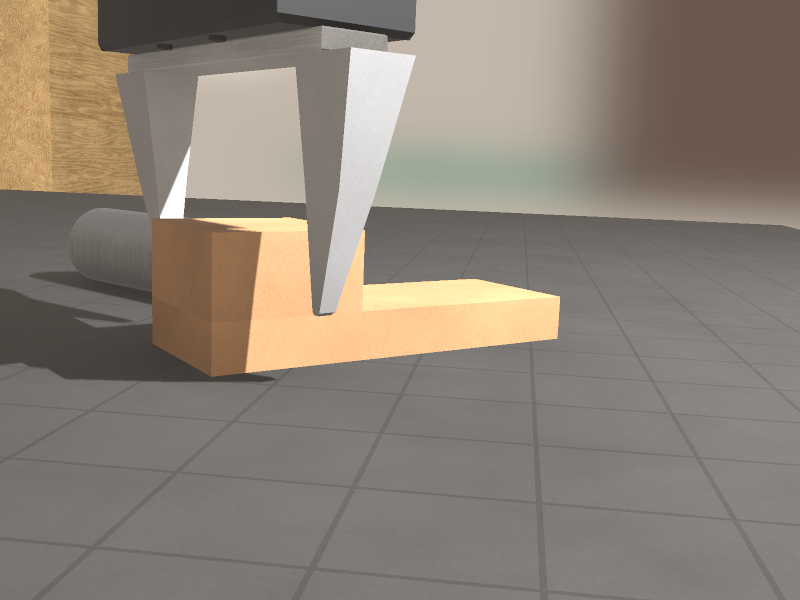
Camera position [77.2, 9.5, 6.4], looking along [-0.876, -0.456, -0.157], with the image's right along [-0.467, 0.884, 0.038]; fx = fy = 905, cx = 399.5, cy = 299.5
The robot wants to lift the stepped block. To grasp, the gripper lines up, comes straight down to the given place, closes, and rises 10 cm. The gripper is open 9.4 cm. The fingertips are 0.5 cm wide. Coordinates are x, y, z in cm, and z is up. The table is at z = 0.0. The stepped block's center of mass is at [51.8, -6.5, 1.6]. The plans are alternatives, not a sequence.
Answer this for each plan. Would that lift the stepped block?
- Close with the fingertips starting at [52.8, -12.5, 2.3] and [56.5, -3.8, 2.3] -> Yes.
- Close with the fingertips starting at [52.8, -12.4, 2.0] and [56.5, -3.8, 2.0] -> Yes.
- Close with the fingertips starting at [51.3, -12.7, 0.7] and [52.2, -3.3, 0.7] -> Yes.
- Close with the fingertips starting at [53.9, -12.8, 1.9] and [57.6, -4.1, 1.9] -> Yes.
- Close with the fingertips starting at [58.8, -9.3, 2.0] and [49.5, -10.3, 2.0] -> No.
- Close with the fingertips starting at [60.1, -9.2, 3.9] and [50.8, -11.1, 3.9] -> No.
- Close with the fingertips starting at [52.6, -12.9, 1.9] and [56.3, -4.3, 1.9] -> Yes.
